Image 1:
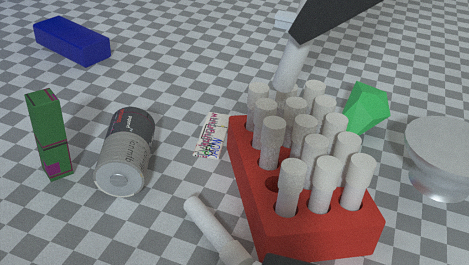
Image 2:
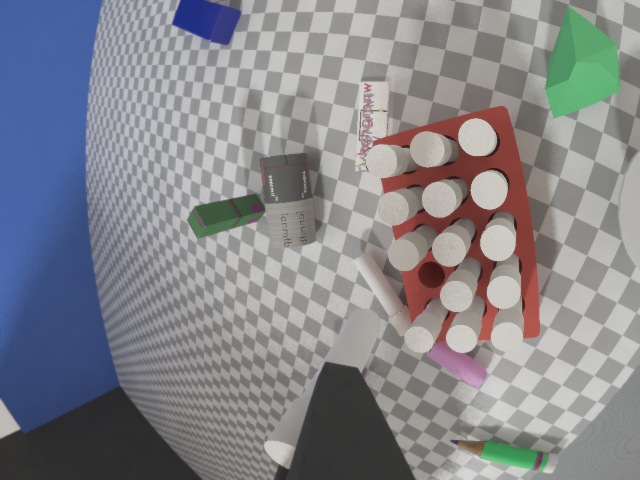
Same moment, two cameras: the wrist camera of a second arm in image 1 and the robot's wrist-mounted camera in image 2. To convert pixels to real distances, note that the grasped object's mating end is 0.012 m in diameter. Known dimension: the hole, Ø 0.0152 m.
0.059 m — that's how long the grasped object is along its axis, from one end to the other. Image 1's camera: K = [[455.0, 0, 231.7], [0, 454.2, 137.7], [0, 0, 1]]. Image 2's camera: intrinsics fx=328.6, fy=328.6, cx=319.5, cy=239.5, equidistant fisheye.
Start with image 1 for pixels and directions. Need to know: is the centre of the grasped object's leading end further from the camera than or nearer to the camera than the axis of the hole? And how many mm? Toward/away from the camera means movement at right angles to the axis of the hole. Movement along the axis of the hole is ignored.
4.6 mm further
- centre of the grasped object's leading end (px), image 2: (366, 320)
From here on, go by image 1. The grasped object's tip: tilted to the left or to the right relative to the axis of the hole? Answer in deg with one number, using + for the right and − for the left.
-10.6
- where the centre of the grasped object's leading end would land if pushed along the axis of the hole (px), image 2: (421, 264)
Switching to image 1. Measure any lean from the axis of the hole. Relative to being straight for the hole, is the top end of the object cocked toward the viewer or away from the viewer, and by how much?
Toward the viewer, 6.5°
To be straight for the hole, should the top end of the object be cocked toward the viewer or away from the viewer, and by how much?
Away from the viewer, 6.5°
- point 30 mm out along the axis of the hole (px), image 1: (283, 147)
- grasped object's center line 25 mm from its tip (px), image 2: (342, 367)
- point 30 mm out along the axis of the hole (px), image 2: (413, 296)
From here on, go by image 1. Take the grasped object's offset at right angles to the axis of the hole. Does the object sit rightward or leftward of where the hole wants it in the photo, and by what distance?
Leftward, 6.3 mm
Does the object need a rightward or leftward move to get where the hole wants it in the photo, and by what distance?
Rightward, 6.3 mm
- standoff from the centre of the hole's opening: 68.0 mm
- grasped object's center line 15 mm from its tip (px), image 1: (291, 64)
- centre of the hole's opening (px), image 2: (431, 275)
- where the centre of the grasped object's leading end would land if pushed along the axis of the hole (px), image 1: (267, 177)
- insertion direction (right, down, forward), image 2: [0.55, -0.24, 0.80]
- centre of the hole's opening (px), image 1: (276, 184)
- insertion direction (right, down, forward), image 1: [-0.07, 0.79, 0.61]
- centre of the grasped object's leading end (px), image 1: (282, 86)
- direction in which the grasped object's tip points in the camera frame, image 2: [0.40, -0.38, 0.84]
